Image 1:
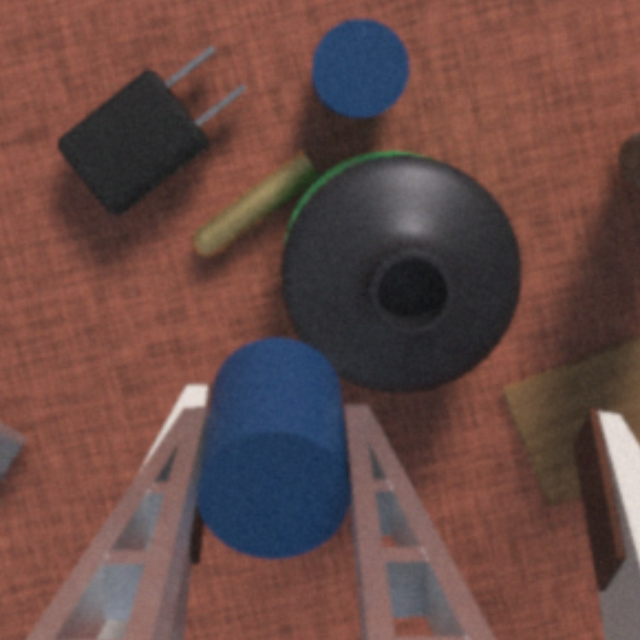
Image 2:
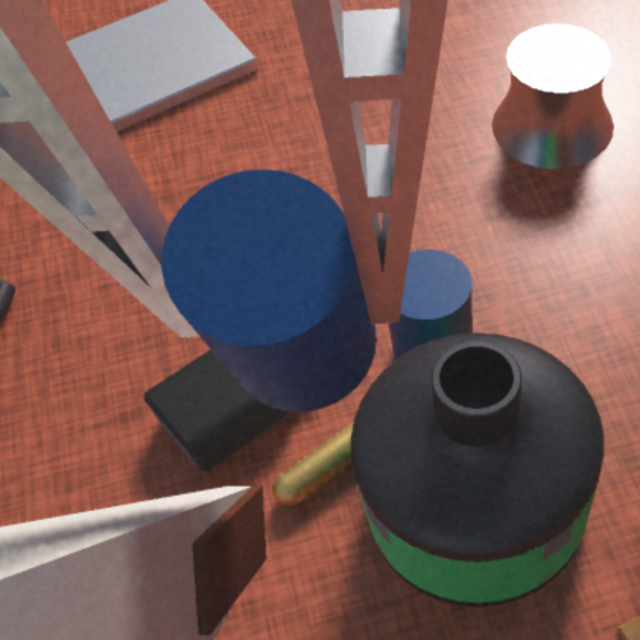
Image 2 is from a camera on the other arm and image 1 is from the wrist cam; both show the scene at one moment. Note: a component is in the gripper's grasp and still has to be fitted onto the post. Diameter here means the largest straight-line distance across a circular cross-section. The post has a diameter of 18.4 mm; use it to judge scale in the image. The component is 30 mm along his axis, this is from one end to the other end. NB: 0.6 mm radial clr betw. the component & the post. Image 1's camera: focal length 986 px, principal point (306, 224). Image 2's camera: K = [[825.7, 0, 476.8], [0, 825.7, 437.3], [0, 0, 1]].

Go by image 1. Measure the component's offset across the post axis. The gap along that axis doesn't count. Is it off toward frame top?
No
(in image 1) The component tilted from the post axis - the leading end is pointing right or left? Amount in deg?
Left, 0.8 degrees
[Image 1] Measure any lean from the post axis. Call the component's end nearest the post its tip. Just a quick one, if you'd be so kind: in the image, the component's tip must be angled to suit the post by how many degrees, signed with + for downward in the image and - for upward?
+15.4°
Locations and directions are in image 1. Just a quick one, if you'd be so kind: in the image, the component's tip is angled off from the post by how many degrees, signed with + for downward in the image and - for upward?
-15.4°
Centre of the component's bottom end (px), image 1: (276, 394)
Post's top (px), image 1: (412, 293)
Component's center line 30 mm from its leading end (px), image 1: (273, 496)
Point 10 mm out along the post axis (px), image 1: (418, 301)
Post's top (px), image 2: (476, 376)
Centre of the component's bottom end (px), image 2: (302, 341)
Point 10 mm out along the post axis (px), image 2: (476, 348)
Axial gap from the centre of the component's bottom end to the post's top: 33.4 mm
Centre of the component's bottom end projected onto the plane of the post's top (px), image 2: (335, 442)
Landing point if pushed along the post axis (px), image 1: (281, 353)
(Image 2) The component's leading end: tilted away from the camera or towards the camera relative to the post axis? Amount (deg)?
Away, 15.4 degrees
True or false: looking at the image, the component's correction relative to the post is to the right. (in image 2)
True
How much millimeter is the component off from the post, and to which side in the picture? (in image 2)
29.5 mm to the left
